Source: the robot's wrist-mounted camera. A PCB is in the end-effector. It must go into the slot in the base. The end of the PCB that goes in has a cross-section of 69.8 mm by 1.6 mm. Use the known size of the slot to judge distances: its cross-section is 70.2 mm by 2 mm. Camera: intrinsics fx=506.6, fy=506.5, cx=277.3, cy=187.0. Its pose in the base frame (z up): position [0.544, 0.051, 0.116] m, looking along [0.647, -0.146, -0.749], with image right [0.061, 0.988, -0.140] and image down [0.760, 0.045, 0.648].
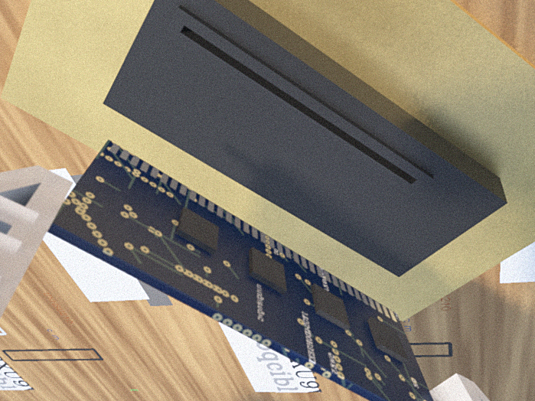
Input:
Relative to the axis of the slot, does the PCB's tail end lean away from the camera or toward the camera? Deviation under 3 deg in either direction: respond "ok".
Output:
Toward

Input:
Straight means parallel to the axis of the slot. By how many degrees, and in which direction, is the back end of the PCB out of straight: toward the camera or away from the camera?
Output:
18°, toward the camera

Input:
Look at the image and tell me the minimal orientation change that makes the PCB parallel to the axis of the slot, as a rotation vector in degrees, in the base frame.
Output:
[12, 15, 0]

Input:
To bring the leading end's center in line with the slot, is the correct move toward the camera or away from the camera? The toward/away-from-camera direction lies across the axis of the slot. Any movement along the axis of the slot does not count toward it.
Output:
Toward

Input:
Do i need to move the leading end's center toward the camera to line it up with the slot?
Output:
Yes

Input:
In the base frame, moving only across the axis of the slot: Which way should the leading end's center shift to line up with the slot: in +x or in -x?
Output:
-x

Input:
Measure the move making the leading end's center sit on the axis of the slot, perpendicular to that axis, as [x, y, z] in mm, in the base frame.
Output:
[-5.5, 4.8, 0.0]

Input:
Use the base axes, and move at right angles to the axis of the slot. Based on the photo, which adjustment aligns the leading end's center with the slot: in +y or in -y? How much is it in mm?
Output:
+y, 4.8 mm

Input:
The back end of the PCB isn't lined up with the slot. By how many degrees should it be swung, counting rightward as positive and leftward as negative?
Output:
-9°

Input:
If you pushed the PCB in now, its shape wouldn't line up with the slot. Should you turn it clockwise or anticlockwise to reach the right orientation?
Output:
Turn it anticlockwise.

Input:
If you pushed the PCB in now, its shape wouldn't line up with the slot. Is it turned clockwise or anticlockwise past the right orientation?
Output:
It's turned clockwise past it.

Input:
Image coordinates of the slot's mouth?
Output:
[307, 112]

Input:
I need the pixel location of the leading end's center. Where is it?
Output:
[265, 237]

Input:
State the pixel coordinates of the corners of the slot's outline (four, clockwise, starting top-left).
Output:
[187, 28], [414, 178], [408, 183], [183, 35]

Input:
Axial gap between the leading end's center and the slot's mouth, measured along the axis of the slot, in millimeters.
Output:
38.0 mm

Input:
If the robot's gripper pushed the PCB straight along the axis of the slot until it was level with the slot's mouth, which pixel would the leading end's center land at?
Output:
[288, 130]
